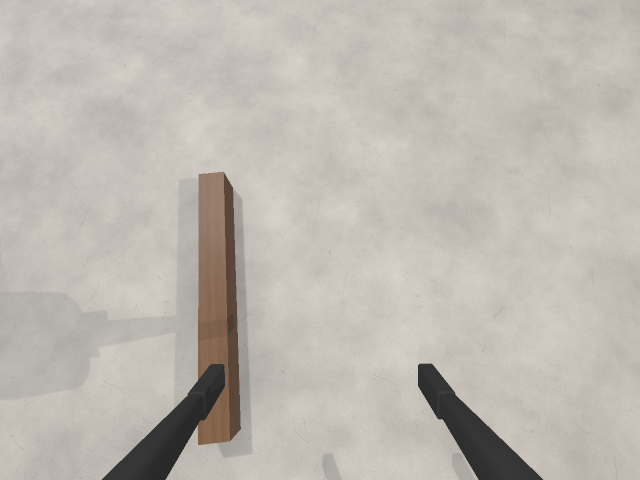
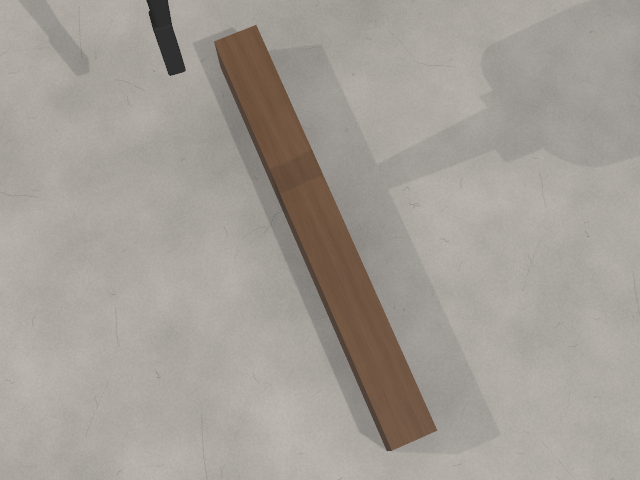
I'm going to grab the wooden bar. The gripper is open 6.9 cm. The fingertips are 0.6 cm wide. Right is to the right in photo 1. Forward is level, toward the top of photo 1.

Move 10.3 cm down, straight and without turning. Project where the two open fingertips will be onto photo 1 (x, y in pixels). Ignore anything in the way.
[269, 358] and [373, 358]

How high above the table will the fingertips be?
0.9 cm

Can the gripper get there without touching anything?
Yes

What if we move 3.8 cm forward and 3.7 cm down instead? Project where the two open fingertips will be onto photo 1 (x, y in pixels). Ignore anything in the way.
[252, 286] and [390, 286]

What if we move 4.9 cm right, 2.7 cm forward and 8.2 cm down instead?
[344, 314] and [455, 314]

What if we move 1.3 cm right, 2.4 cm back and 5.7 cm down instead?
[279, 414] and [415, 414]

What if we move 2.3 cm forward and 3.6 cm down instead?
[250, 315] and [392, 315]

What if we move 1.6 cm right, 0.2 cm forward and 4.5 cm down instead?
[284, 360] and [423, 360]

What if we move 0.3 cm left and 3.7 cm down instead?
[240, 367] and [388, 366]

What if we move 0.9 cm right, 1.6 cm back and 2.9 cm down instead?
[261, 408] and [422, 408]
